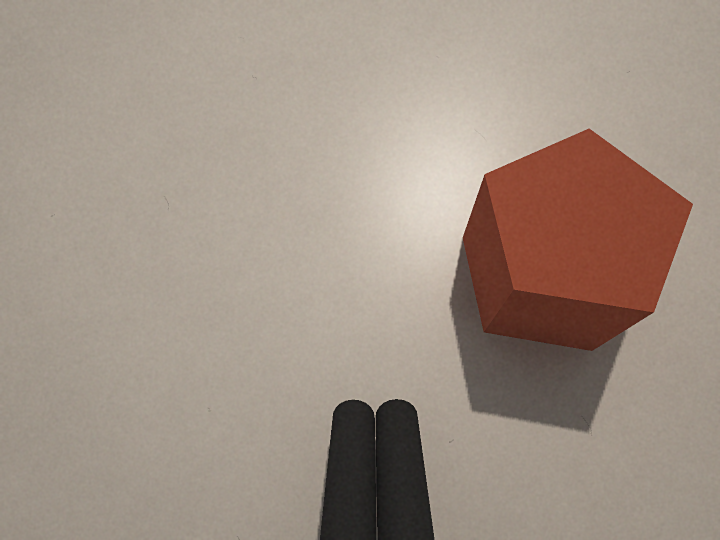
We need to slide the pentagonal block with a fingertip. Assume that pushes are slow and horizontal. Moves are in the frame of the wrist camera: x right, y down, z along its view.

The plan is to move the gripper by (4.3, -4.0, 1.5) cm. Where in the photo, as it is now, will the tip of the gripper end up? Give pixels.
(505, 284)

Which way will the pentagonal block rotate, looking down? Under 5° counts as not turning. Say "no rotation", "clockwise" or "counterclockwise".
no rotation
